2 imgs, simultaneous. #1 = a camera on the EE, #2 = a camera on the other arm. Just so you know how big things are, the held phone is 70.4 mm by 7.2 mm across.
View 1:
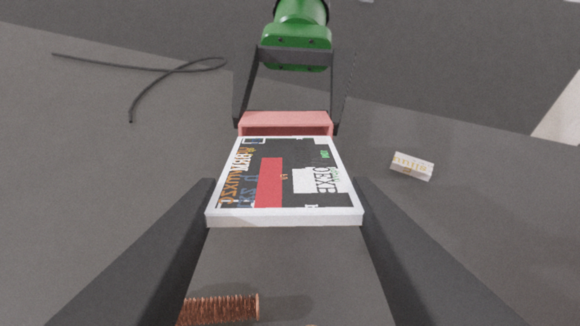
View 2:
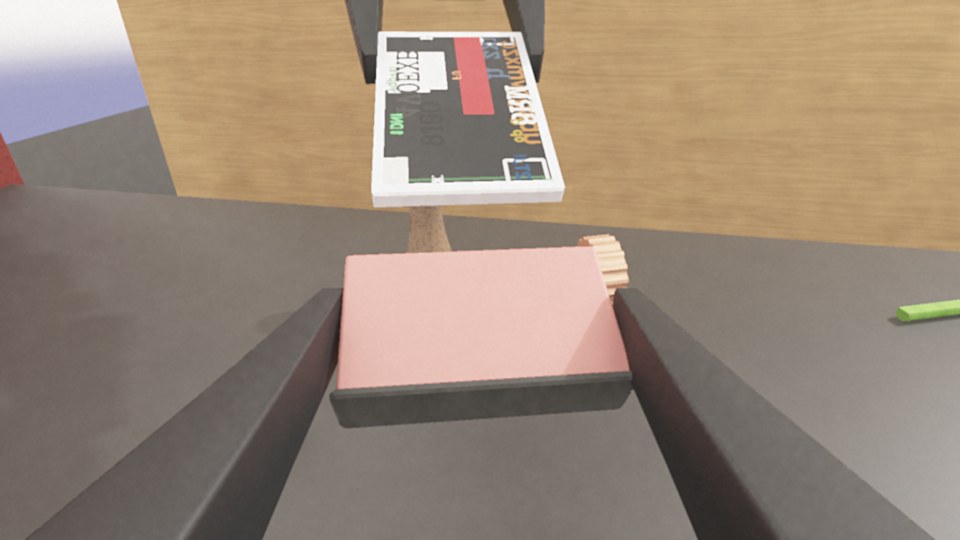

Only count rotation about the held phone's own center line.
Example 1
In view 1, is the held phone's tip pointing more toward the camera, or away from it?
away
